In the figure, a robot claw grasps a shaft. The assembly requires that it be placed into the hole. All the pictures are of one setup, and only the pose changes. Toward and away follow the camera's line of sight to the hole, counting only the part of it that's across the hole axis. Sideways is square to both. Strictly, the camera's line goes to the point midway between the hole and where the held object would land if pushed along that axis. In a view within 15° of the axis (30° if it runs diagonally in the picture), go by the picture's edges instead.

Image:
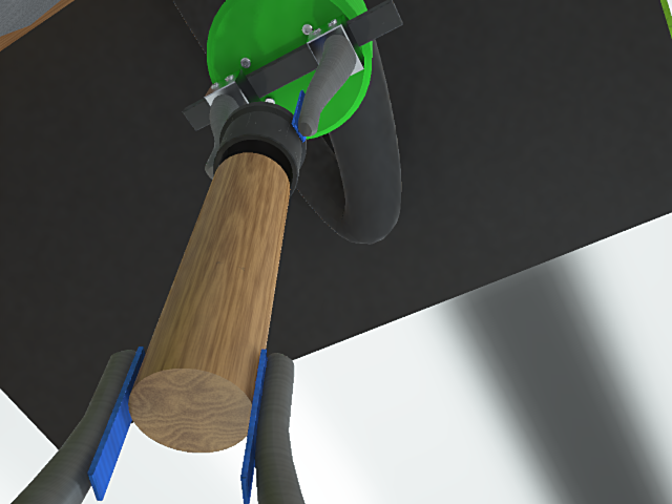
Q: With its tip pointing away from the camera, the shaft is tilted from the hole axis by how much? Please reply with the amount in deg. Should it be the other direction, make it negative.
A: 0
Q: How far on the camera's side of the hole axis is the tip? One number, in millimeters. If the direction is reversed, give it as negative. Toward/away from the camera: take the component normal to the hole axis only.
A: 0
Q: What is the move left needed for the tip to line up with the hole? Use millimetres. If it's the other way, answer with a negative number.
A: 0

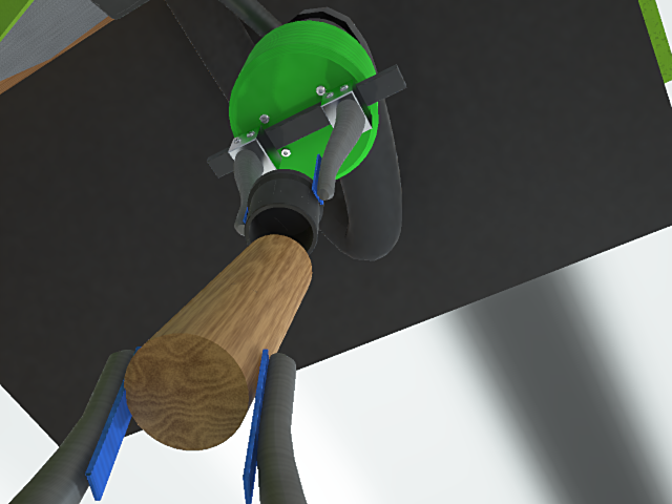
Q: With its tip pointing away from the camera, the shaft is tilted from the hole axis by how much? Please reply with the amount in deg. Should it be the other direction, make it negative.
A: 20
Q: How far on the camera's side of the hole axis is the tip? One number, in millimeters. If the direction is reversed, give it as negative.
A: 6
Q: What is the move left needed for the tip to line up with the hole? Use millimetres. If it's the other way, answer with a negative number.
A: 0

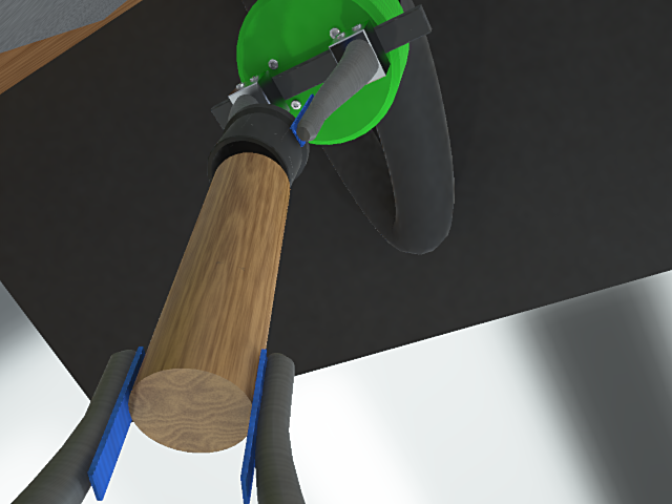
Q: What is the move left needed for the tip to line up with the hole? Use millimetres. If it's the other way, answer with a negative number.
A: 3

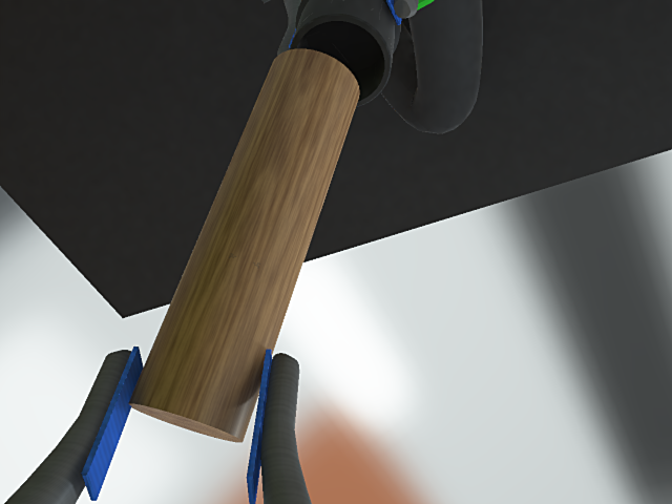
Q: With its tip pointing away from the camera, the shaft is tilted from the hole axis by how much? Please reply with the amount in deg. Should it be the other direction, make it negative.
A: -20
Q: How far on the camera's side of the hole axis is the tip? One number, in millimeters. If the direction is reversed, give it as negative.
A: -2
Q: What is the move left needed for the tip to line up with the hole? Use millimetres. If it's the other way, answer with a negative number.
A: -5

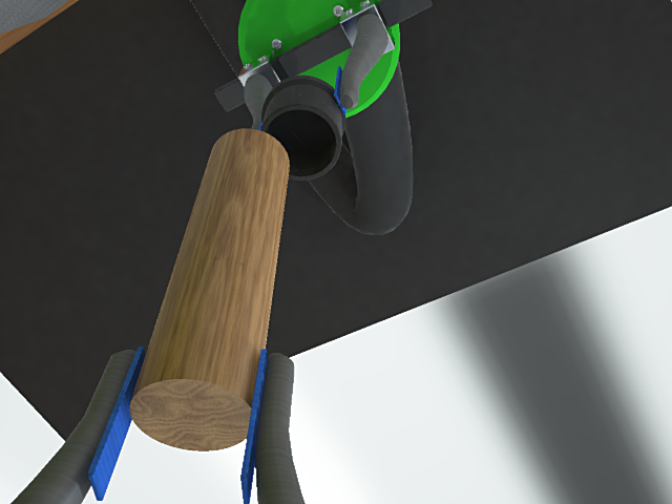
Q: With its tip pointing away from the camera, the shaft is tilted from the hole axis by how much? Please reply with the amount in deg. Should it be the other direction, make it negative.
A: -6
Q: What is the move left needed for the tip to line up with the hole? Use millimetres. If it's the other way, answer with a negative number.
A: -15

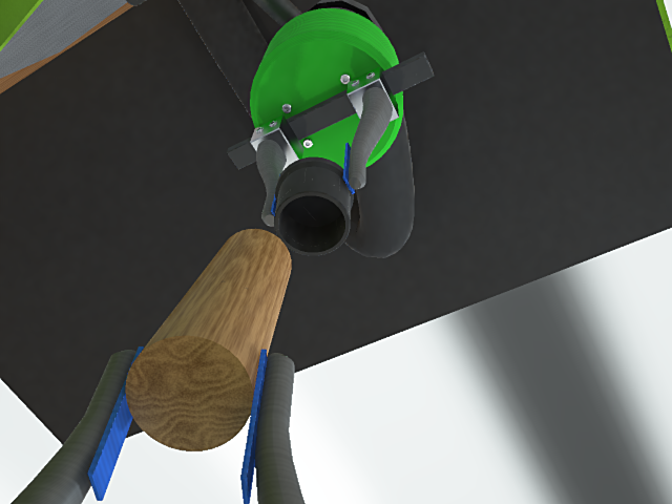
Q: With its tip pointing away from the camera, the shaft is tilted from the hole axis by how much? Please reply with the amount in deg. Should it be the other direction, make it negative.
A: 20
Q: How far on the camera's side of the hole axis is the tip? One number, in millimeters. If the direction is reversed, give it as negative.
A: -3
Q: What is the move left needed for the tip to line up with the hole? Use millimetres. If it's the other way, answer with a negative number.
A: -18

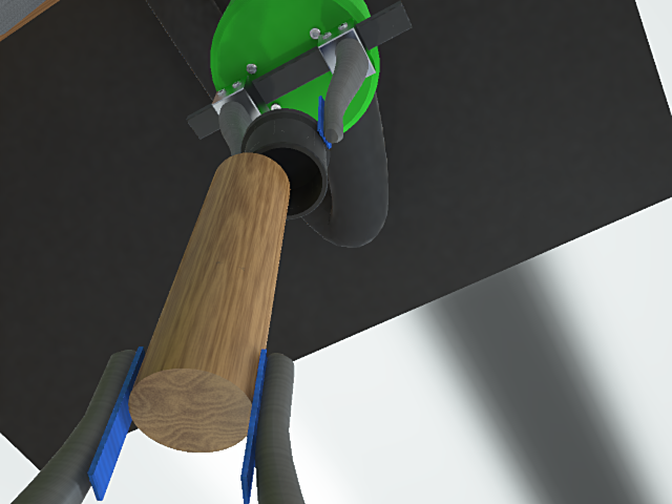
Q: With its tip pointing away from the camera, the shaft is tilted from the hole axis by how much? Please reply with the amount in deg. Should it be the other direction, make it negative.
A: -1
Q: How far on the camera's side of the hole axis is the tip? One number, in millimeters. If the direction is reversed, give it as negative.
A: -2
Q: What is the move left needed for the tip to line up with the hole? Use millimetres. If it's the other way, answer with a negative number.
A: -10

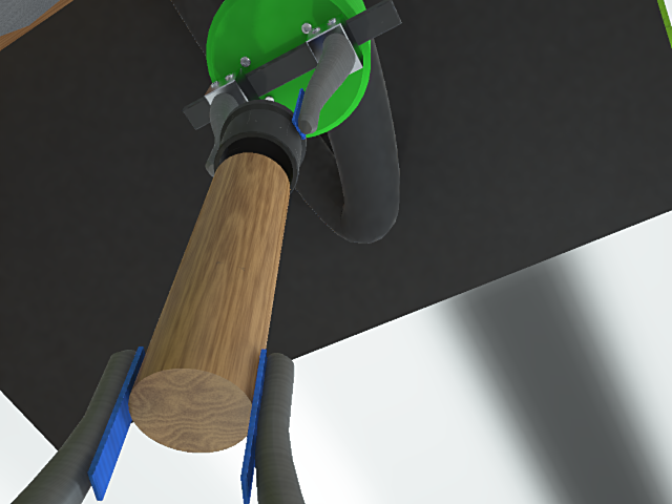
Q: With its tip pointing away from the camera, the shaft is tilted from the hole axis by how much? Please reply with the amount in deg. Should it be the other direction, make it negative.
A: 0
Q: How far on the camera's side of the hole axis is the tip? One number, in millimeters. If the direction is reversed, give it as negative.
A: 0
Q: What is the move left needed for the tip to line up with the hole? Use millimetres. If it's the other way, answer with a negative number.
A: 0
